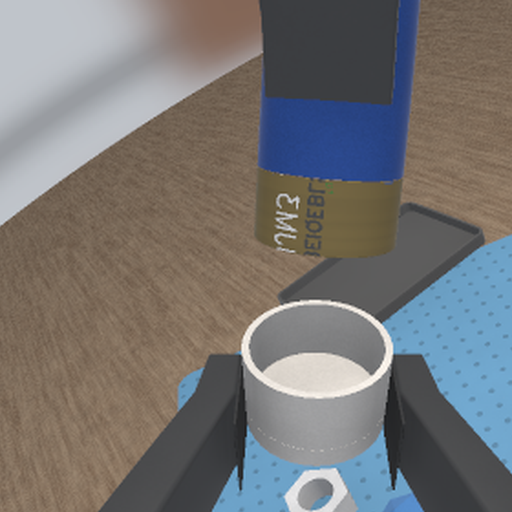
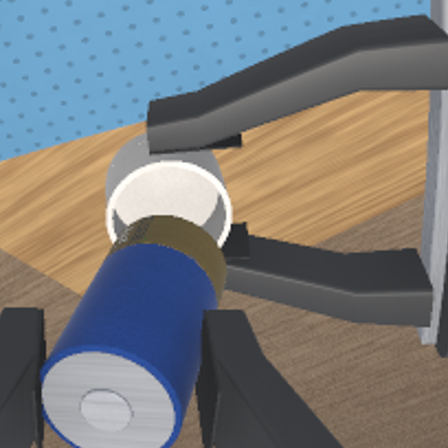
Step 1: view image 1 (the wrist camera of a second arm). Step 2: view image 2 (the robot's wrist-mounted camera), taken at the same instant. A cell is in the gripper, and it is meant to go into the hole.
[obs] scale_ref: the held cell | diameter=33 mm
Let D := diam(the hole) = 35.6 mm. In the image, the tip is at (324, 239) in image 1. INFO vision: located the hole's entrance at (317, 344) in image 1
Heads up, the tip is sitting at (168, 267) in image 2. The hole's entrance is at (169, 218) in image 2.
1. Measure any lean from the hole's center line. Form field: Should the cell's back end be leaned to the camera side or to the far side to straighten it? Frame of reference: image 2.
The back end should be leaned 4° to the far side.
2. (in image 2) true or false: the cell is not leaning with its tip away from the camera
false
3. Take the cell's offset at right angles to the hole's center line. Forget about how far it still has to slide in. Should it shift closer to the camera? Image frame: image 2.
No
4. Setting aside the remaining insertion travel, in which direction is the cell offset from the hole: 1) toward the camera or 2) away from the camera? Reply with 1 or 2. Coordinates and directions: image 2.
1
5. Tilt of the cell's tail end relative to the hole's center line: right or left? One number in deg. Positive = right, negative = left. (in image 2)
-16
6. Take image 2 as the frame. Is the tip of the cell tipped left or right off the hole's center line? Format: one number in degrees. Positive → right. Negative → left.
+16
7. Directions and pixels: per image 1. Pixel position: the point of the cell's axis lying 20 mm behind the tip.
(331, 154)
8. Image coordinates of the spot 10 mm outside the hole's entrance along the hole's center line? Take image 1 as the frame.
(318, 314)
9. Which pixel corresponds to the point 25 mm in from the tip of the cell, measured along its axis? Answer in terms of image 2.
(147, 316)
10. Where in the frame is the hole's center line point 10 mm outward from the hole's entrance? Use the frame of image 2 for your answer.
(171, 234)
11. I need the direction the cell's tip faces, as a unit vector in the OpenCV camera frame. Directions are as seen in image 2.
[0.28, -0.59, 0.76]
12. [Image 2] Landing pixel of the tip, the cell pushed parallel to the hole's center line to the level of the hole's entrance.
(161, 216)
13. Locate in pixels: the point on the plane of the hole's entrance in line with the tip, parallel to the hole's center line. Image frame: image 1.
(321, 338)
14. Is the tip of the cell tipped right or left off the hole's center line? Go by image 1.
Left
